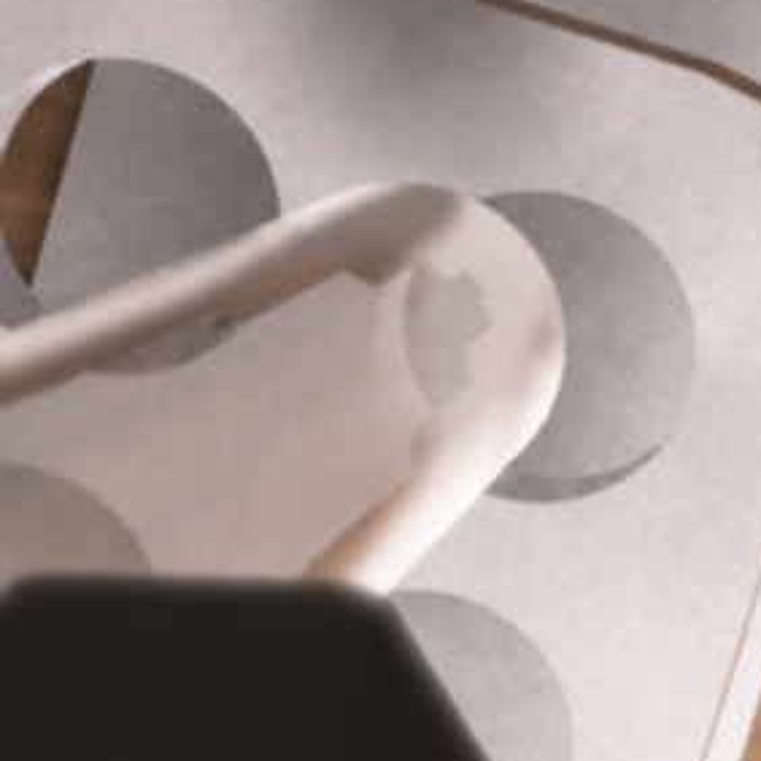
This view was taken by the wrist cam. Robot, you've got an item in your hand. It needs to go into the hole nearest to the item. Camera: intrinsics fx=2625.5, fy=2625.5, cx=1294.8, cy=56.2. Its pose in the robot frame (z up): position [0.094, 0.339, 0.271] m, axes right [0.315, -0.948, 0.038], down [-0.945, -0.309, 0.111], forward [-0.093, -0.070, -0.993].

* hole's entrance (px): (536, 348)
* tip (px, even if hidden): (404, 339)
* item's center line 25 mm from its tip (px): (306, 406)
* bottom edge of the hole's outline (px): (541, 503)
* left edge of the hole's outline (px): (375, 349)
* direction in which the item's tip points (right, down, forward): [-0.09, -0.06, 0.99]
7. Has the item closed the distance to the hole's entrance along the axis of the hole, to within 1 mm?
no
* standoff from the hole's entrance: 18 mm
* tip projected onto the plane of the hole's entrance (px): (472, 290)
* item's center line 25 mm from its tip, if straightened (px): (284, 426)
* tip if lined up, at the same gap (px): (475, 402)
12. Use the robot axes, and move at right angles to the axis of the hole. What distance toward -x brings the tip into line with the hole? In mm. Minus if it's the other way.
3
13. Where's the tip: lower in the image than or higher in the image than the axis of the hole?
higher
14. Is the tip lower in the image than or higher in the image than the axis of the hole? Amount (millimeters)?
higher, 5 mm
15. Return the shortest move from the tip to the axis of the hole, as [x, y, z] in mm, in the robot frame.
[-2.9, -6.1, 0.0]
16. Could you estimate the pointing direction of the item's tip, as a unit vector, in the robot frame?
[-0.06, 0.04, -1.00]
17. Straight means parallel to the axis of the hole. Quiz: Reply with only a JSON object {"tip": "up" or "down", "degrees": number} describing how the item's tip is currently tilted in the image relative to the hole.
{"tip": "down", "degrees": 3}
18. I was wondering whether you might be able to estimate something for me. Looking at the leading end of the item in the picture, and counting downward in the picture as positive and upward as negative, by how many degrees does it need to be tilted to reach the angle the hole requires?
-3°
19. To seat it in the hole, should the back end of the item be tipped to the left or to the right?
left
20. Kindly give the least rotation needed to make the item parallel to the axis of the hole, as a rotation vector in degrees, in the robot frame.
[-2, -4, 0]
